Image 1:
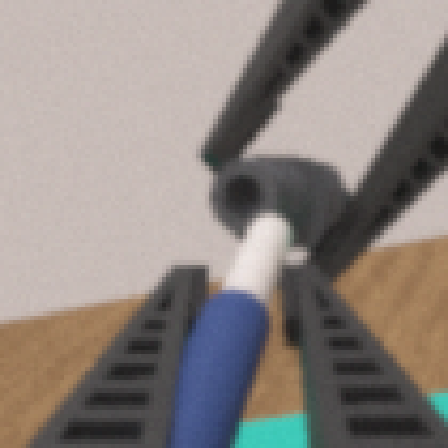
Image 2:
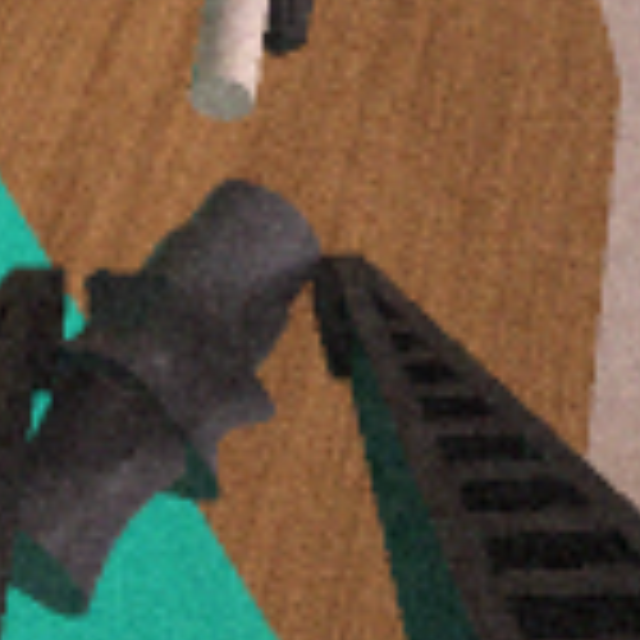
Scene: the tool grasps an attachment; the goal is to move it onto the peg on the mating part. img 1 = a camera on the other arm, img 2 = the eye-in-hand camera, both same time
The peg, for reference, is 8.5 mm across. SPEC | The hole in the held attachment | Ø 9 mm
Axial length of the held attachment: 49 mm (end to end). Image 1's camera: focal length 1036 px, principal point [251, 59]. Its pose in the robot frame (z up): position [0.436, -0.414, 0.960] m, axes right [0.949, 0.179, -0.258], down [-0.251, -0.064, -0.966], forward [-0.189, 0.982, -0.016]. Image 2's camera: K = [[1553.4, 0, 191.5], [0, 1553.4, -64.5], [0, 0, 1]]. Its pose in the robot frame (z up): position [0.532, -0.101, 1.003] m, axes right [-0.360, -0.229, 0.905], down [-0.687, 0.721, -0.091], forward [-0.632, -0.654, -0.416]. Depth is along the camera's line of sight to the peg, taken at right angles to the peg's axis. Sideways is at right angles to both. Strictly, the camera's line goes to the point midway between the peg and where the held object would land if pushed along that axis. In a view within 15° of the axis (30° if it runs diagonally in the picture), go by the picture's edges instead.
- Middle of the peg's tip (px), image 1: [270, 235]
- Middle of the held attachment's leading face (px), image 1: [242, 195]
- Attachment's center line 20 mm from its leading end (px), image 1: [278, 201]
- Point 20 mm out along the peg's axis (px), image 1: [282, 204]
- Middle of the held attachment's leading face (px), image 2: [266, 226]
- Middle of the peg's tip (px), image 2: [221, 99]
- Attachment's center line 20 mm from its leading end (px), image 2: [175, 349]
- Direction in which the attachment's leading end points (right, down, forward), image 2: [0.54, -0.59, 0.60]
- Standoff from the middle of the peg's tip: 15.2 mm
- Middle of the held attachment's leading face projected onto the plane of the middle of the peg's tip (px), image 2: [277, 126]
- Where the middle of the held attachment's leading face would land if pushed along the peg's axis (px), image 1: [230, 218]

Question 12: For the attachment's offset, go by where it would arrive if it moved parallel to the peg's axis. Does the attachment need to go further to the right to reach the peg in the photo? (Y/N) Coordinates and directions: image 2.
N

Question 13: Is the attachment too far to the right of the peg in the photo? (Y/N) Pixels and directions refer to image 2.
Y

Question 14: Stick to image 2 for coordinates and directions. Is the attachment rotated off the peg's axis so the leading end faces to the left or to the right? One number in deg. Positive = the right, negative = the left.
26

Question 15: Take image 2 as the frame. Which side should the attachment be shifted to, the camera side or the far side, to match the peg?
The camera side, 4.0 mm.

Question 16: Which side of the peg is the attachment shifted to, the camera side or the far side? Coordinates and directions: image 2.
The far side, 4.0 mm.
